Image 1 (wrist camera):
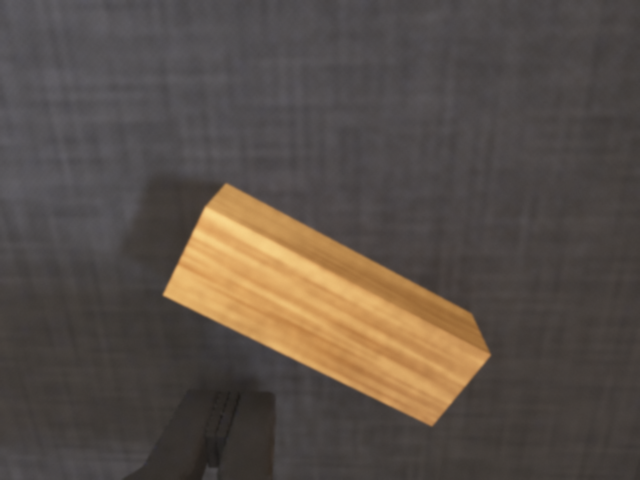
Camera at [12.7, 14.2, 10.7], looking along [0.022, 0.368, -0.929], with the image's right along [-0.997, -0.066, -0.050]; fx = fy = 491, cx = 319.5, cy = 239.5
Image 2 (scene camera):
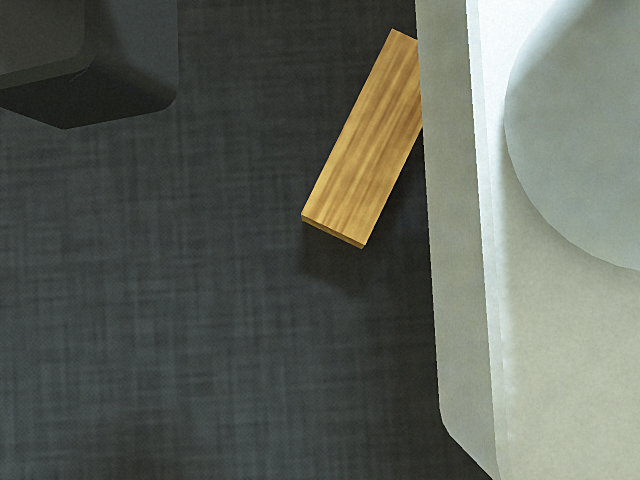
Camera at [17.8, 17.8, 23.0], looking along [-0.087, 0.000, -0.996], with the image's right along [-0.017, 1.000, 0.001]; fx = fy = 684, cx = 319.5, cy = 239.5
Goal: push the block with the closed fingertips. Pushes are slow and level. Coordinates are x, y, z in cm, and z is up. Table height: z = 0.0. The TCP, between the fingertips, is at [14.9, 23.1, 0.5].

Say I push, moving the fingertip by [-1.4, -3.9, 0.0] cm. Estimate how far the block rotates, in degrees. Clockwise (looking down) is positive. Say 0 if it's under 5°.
18

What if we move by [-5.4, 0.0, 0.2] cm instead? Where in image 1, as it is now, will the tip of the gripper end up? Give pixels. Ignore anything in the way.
[440, 430]
